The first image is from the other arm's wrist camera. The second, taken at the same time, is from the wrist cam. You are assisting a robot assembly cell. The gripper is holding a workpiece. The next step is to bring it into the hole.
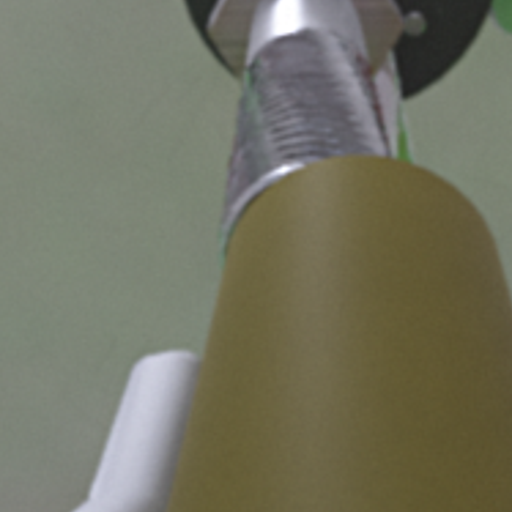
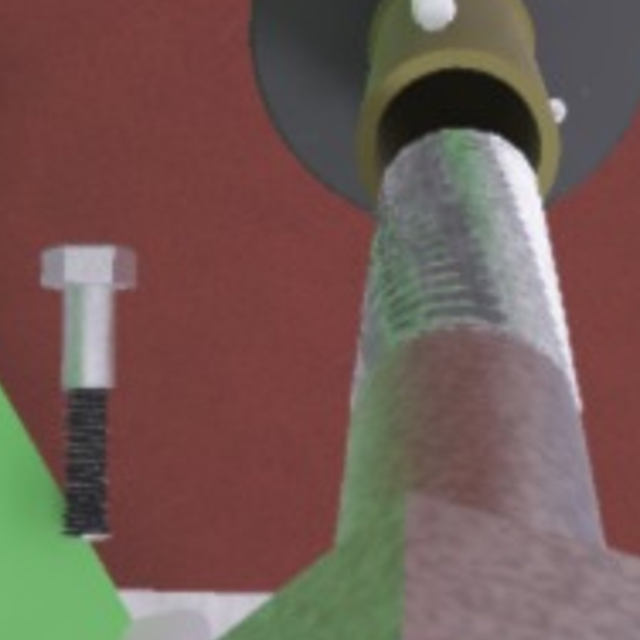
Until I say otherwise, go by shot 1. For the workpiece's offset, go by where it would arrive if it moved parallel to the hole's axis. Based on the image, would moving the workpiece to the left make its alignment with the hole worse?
Yes

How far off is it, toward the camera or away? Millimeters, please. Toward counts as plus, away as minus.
-1.2 mm

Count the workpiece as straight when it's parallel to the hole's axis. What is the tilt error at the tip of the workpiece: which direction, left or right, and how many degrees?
Right, 2.8°
